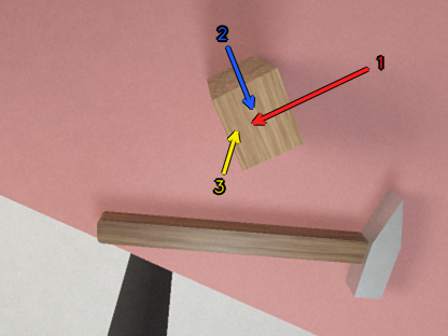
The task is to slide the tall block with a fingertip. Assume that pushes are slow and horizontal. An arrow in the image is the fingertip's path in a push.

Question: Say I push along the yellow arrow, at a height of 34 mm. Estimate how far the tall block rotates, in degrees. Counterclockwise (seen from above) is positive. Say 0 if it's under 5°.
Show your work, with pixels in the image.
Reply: The push goes from (223, 172) to (236, 132).
In the image, it goes mostly up.
The center of mass is at (248, 106). Projected to the push's height, it's at (245, 103).
The push's line passes through the center of mass.
Pushing up, through the center of mass, slides it with almost no turn.
Answer: 0
